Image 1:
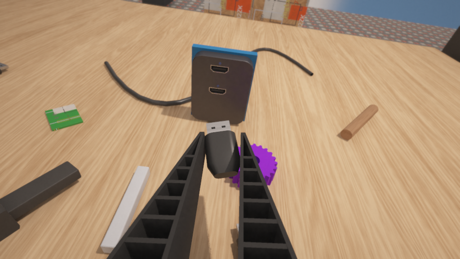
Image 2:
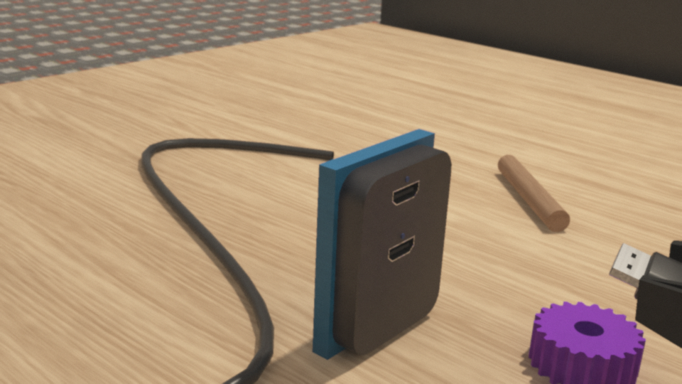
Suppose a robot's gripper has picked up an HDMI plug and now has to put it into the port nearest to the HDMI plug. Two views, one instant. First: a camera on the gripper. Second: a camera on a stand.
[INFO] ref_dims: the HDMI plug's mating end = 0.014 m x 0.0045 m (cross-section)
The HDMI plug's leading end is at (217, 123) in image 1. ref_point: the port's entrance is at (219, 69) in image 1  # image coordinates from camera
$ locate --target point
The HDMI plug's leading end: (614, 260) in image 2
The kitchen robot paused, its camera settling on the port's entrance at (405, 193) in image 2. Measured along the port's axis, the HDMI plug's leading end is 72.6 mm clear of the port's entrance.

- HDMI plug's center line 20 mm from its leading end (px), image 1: (222, 152)
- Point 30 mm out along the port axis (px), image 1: (215, 86)
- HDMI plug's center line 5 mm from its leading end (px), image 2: (630, 267)
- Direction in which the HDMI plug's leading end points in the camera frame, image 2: [-0.86, -0.42, 0.28]
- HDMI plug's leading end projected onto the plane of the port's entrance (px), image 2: (414, 192)
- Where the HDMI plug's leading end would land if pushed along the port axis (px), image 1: (225, 71)

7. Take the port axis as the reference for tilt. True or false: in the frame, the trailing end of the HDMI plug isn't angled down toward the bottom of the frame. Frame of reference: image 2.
False

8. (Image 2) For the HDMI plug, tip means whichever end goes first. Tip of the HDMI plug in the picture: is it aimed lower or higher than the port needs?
higher

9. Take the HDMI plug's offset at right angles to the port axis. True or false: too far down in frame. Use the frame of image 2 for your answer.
False

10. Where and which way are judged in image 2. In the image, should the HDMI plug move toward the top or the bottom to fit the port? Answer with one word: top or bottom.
bottom

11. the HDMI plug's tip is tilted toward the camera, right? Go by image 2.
yes

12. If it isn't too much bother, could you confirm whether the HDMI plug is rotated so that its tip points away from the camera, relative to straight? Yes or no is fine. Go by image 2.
No

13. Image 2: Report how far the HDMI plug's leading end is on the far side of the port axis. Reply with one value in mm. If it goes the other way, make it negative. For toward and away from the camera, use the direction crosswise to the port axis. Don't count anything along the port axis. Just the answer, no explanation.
5.6

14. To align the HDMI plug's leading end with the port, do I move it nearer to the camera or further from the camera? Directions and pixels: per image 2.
Nearer
